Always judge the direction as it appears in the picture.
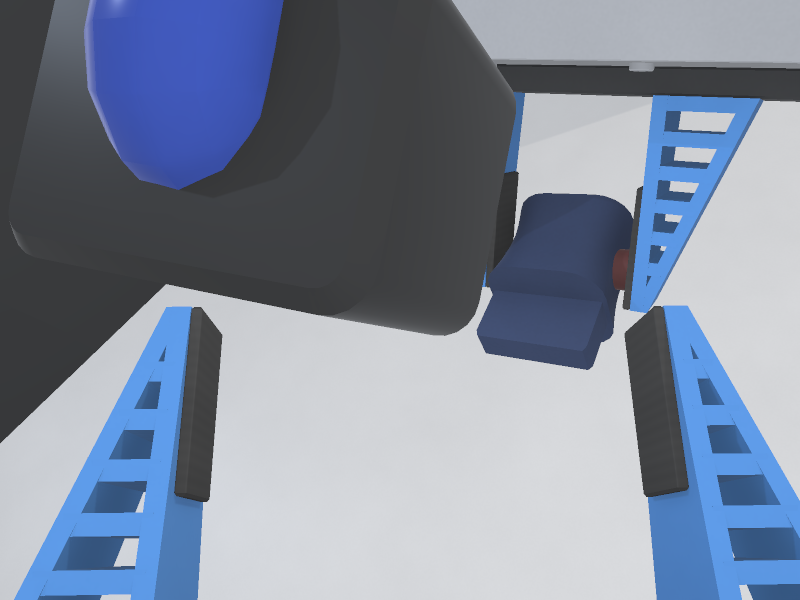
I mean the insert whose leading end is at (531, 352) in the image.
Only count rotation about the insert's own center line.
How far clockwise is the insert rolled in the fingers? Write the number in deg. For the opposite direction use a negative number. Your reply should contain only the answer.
-7
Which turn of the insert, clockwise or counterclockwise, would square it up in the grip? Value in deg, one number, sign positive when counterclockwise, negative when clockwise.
-7
